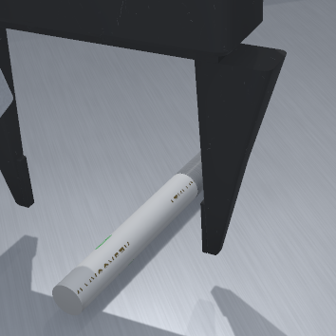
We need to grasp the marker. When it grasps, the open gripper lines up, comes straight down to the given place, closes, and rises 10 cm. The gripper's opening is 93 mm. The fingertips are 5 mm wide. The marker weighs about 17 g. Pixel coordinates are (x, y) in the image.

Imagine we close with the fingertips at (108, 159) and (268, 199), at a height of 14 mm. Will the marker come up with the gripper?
No
